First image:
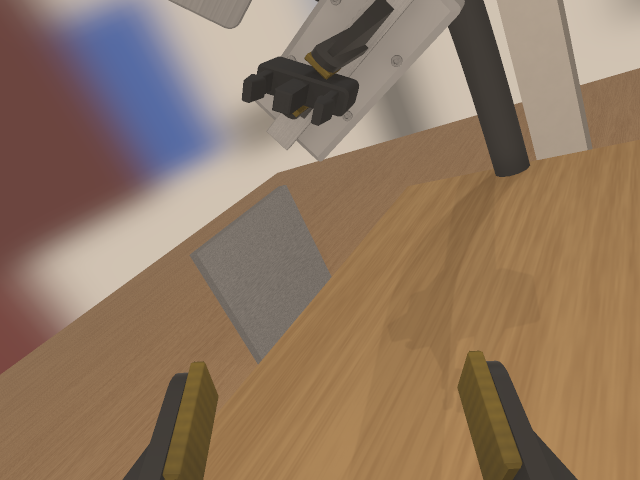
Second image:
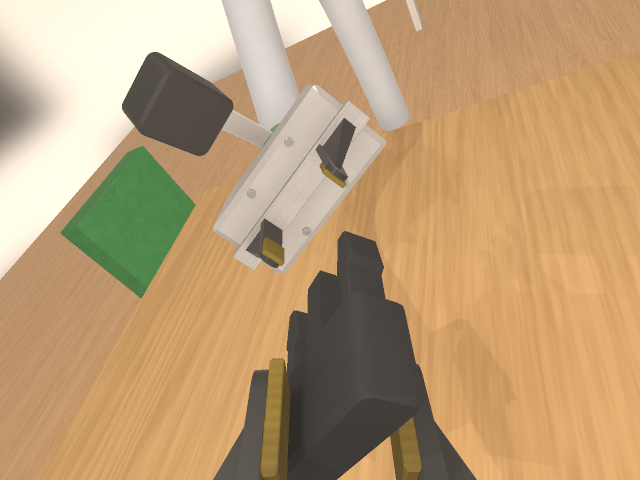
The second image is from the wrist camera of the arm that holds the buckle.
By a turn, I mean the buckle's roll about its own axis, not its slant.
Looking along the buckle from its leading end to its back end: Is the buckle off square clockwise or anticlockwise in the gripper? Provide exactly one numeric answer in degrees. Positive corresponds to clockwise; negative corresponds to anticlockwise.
-27
